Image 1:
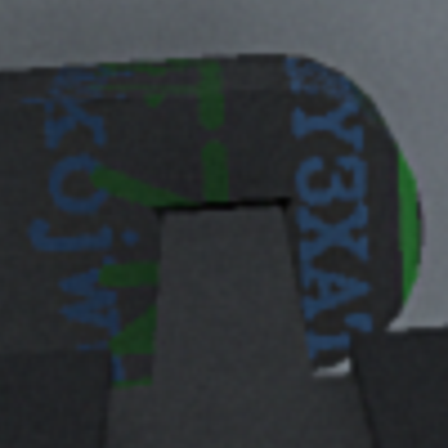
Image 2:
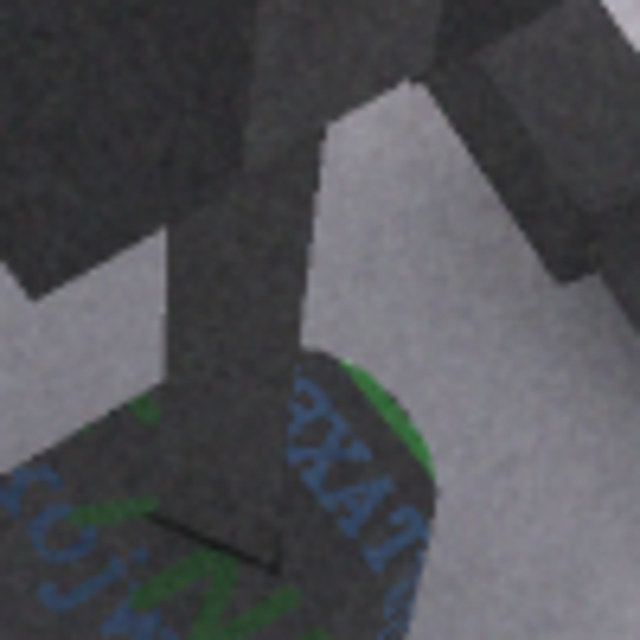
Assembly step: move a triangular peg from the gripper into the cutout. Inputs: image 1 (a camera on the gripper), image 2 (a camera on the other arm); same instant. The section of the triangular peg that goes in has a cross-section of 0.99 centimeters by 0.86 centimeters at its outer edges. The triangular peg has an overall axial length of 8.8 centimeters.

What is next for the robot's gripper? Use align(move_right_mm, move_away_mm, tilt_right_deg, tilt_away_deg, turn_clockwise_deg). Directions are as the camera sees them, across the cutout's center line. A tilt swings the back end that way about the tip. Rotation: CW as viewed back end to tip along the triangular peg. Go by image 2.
align(0.0, 0.0, 0, 0, 0)
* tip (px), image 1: (224, 242)
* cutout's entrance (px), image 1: (223, 241)
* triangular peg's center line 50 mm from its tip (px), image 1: (235, 426)
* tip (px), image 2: (230, 511)
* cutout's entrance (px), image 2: (229, 512)
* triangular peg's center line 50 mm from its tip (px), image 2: (261, 155)
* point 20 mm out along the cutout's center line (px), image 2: (240, 388)
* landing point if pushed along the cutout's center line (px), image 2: (229, 512)
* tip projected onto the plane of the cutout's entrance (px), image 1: (223, 241)
